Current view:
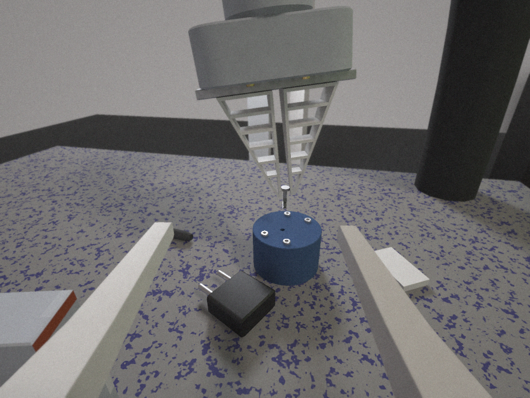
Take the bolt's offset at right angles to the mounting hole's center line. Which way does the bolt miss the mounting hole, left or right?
right
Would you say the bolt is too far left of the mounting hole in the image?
No
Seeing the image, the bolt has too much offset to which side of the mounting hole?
The right
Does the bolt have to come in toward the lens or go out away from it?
in
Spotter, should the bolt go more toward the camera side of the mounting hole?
Yes
